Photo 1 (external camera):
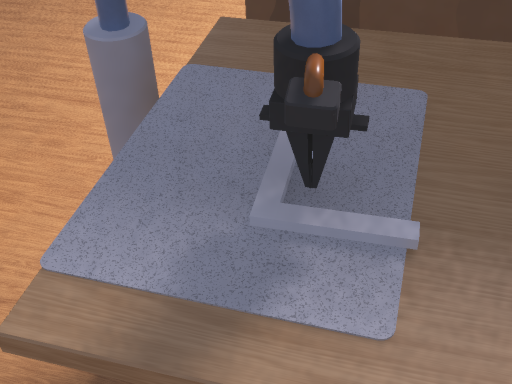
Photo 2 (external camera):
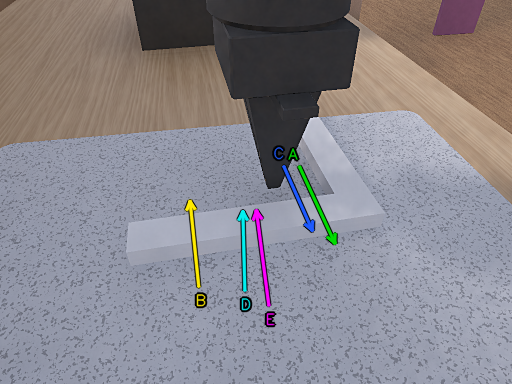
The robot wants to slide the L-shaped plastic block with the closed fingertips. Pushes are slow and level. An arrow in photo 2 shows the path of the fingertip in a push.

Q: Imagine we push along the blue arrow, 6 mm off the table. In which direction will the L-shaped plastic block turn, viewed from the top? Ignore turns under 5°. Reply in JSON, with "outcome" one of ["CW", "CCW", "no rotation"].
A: {"outcome": "no rotation"}
